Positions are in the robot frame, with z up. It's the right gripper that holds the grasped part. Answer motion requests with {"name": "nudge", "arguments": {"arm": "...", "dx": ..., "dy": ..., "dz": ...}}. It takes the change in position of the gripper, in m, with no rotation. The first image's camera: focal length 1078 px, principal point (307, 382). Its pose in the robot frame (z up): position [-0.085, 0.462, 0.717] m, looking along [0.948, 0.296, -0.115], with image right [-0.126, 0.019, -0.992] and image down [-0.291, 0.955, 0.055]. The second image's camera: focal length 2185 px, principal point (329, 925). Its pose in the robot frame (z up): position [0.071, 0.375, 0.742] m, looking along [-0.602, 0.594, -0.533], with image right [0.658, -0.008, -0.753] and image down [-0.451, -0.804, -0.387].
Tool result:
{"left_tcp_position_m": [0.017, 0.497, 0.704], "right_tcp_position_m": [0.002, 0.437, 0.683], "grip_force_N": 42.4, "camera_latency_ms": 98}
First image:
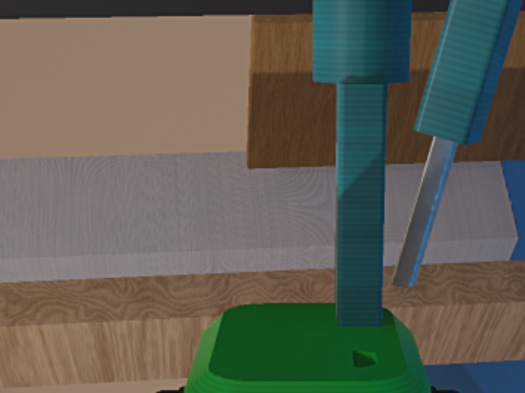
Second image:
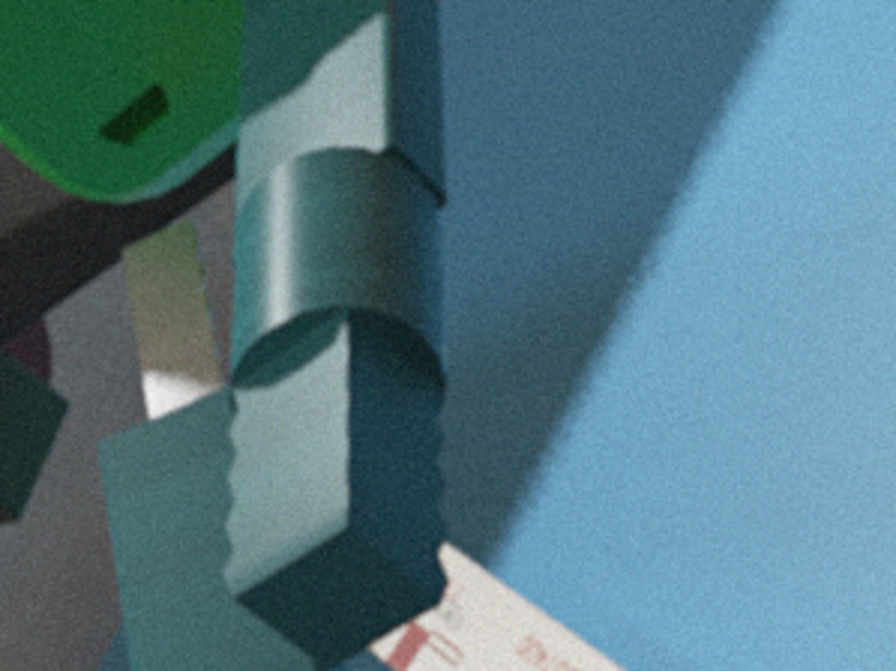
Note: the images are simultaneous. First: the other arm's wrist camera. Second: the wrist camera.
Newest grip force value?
42.4 N
